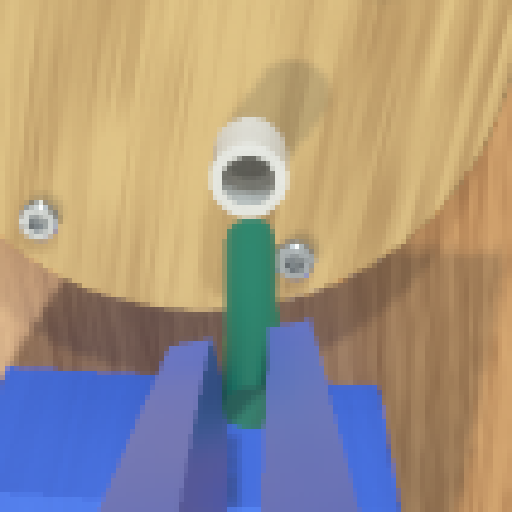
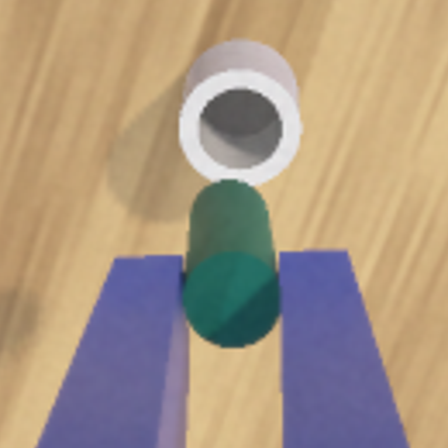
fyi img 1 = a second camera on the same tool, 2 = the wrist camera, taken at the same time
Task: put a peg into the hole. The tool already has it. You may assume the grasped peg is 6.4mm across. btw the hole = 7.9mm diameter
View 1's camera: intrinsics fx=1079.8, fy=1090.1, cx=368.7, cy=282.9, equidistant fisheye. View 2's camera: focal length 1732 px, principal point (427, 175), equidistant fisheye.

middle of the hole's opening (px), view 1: (248, 180)
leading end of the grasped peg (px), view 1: (251, 239)
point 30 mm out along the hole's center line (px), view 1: (245, 279)
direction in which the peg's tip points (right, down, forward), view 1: [-0.09, -0.62, 0.78]
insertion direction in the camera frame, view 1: [-0.09, -0.47, 0.88]
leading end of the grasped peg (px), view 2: (229, 218)
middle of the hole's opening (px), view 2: (240, 129)
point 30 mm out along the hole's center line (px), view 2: (237, 246)
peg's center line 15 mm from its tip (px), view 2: (230, 254)
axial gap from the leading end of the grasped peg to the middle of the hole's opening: 21.2 mm
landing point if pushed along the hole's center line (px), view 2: (231, 138)
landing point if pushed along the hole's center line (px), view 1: (252, 174)
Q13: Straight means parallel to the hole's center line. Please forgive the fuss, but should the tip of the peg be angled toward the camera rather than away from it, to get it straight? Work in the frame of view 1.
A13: No
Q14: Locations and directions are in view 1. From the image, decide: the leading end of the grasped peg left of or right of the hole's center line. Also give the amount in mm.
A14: 0.5 mm right
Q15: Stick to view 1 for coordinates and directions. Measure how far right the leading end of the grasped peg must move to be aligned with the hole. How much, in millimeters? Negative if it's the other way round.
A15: -0.5
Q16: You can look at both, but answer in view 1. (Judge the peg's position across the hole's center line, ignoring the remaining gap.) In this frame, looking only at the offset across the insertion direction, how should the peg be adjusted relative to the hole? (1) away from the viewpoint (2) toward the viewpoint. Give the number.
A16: 1
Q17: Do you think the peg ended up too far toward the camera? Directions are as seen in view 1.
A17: Yes
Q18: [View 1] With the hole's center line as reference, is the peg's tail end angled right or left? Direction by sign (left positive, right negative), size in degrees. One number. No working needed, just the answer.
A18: -1
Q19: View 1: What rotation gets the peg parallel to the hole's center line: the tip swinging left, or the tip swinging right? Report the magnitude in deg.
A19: 1° right
